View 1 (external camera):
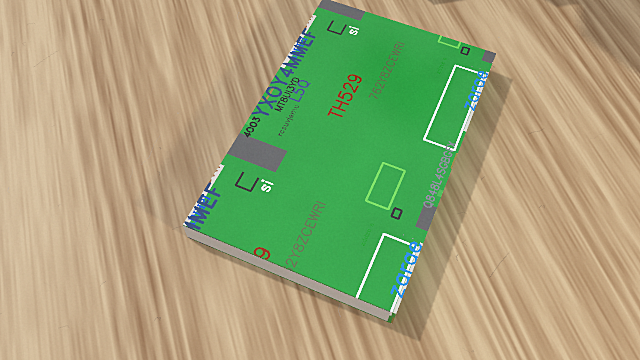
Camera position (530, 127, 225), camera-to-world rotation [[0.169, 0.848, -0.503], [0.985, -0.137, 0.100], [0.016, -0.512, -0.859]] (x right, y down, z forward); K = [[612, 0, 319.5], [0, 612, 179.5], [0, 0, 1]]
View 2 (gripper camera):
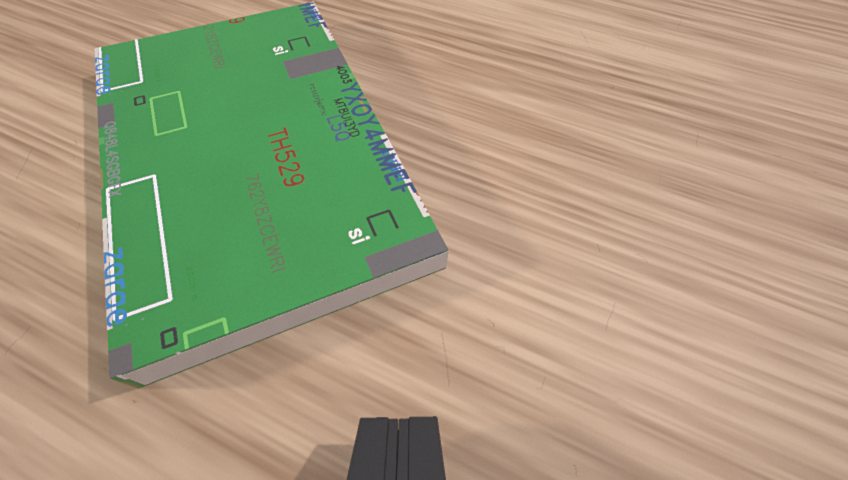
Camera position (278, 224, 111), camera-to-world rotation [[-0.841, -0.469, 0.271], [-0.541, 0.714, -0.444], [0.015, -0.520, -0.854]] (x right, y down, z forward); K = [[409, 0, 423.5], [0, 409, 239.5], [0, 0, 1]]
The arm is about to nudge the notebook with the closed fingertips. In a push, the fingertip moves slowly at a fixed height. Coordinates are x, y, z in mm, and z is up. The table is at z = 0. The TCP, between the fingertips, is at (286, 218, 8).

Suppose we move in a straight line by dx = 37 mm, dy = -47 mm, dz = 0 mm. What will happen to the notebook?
It slides, and turns counterclockwise by about 10° (seen from above).
